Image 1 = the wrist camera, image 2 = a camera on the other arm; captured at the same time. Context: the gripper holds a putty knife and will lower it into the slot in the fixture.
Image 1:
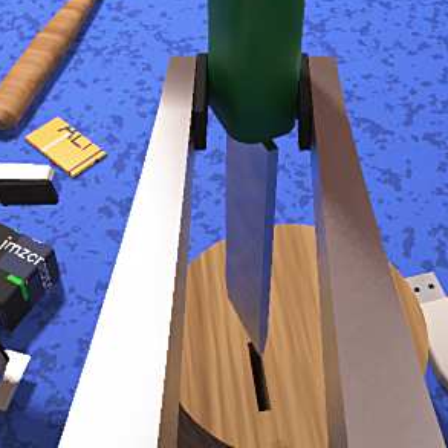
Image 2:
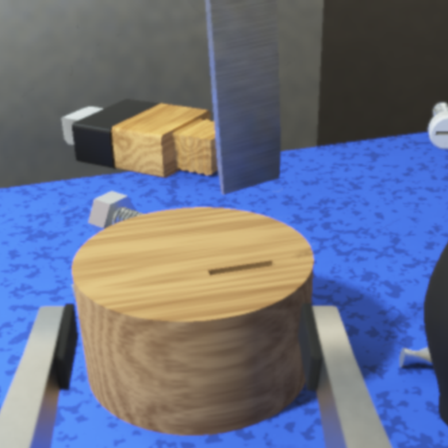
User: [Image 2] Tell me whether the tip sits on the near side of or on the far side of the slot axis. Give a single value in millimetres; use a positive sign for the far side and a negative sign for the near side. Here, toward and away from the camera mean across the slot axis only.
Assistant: -3

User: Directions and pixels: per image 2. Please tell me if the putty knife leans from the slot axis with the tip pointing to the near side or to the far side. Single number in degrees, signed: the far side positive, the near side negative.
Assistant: -1

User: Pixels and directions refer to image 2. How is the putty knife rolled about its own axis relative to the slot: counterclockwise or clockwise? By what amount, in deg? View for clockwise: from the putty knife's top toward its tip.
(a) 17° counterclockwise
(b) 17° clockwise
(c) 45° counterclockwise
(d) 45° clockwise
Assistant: a

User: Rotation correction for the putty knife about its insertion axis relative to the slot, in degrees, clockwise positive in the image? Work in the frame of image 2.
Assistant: +17

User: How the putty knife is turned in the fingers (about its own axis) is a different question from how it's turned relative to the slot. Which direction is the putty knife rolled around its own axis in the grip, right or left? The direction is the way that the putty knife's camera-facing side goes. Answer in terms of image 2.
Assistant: right

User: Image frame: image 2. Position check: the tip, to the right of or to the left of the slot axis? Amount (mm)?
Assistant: 3 mm right

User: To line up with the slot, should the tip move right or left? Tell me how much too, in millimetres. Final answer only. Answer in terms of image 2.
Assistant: 3 mm left

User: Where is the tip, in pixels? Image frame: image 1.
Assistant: [245, 324]

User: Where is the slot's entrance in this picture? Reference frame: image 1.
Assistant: [258, 375]

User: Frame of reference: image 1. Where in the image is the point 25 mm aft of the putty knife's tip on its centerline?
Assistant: [247, 257]

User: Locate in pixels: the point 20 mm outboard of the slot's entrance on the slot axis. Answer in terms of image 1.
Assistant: [258, 332]

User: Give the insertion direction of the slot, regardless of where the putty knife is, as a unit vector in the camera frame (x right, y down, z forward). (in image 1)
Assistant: [0.00, 0.76, 0.65]

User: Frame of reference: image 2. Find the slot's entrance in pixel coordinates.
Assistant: [241, 267]

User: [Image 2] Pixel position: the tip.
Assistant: [251, 186]

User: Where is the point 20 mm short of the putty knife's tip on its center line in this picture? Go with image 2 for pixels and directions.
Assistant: [247, 114]

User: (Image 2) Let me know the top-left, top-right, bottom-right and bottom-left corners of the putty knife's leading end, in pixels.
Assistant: [221, 194], [277, 177], [279, 178], [223, 195]

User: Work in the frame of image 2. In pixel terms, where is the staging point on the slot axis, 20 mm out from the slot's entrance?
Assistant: [240, 206]

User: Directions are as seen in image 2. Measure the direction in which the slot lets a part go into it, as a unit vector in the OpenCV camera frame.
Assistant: [0.05, 0.84, 0.54]

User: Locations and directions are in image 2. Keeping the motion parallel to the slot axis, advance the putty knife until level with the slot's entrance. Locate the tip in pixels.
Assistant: [251, 272]

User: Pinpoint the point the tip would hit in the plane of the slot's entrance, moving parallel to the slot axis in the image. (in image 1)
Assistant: [246, 383]

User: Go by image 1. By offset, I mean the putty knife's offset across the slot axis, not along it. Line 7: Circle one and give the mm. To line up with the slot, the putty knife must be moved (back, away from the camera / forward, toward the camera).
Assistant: Back, away from the camera, 2 mm

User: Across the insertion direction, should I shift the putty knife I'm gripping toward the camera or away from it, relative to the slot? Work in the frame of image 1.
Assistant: I should shift it away from the camera.
